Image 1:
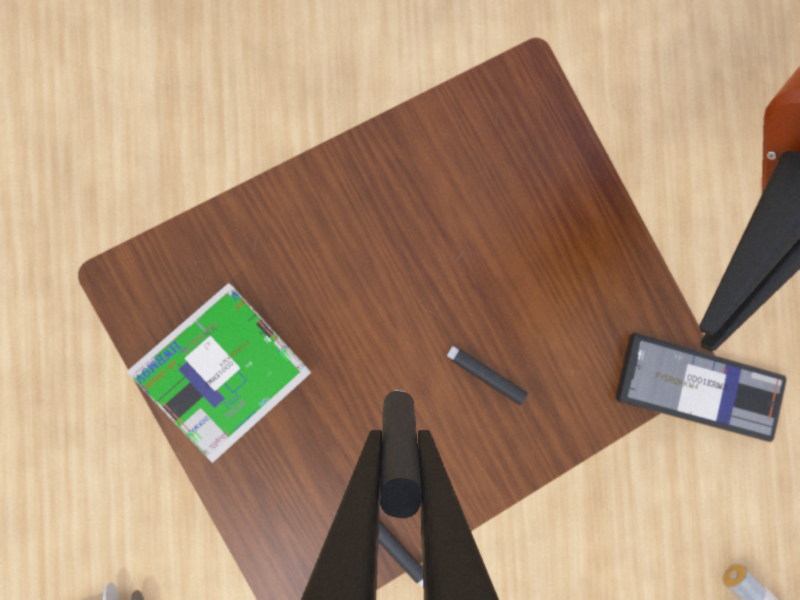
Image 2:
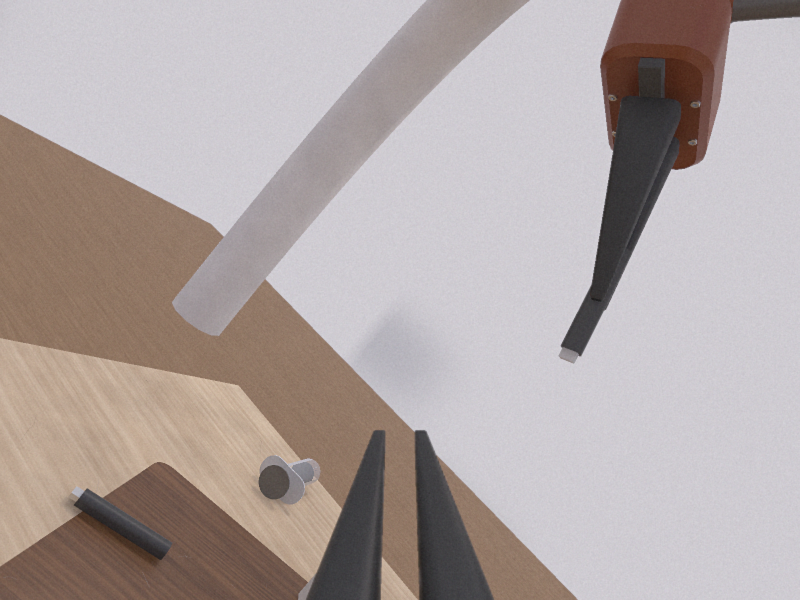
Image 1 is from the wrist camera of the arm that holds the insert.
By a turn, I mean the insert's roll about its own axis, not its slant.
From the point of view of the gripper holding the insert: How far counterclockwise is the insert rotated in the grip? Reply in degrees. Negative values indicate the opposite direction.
-9
